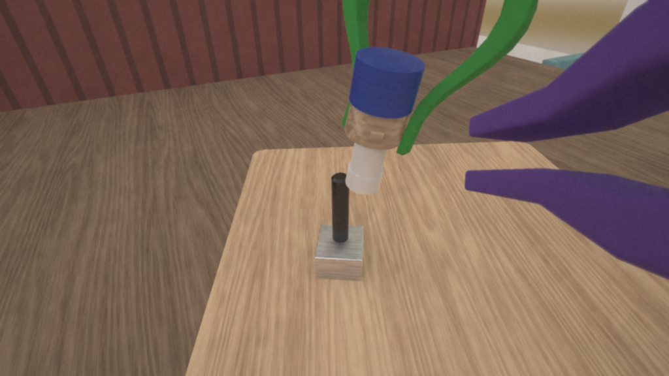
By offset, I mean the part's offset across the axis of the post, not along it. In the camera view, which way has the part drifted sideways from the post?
To the right

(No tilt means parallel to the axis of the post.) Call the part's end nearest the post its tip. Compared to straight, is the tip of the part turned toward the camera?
No

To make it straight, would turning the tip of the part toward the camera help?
Yes

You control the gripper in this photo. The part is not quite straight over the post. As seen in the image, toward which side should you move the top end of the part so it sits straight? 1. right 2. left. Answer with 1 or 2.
2

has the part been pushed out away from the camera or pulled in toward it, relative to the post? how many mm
pulled in toward the camera, 18 mm

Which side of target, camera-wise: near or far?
Near.
